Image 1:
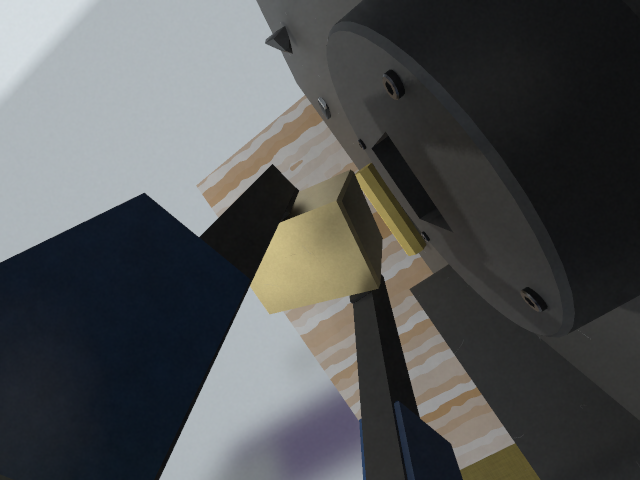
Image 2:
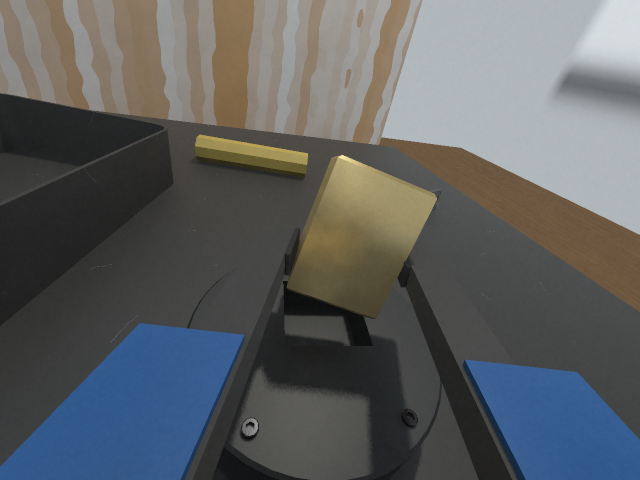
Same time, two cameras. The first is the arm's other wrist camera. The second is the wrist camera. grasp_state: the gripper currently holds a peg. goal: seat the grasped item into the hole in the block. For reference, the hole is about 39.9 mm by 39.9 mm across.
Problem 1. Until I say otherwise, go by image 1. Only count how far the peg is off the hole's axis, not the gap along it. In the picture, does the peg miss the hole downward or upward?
It misses downward in the picture.
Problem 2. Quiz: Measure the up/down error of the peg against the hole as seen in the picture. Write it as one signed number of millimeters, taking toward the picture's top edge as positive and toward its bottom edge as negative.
-3.6 mm
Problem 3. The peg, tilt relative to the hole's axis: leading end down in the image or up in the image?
down
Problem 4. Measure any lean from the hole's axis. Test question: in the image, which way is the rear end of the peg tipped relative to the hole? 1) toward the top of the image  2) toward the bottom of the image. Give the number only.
1
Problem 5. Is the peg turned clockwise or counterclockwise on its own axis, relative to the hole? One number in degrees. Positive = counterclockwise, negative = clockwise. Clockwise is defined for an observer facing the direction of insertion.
-12
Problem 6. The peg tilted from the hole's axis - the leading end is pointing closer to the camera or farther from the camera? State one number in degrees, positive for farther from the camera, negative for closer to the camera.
-14
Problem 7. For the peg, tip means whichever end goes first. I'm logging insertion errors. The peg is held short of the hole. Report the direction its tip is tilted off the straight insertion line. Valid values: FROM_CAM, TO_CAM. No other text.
TO_CAM
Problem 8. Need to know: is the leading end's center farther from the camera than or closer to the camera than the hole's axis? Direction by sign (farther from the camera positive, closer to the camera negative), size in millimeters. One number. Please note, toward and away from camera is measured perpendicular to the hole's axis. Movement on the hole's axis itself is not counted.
-4.0
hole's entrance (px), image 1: (406, 183)
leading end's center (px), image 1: (366, 223)
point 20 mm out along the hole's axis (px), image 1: (363, 213)
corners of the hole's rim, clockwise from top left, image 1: (385, 131), (453, 232), (419, 218), (371, 148)
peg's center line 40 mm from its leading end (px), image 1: (282, 251)
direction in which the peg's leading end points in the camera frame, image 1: [0.87, -0.30, -0.39]
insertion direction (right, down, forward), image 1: [0.80, -0.57, -0.17]
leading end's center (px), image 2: (328, 285)
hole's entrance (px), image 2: (324, 310)
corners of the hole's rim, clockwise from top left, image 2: (283, 280), (353, 284), (373, 345), (285, 346)
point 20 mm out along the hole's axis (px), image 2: (332, 281)
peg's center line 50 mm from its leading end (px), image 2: (376, 176)
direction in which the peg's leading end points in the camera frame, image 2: [-0.37, 0.90, 0.25]
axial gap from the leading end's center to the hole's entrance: 21.5 mm
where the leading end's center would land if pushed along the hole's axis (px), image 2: (319, 317)
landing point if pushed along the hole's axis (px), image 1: (413, 190)
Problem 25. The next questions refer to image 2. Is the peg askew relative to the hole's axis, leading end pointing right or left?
left
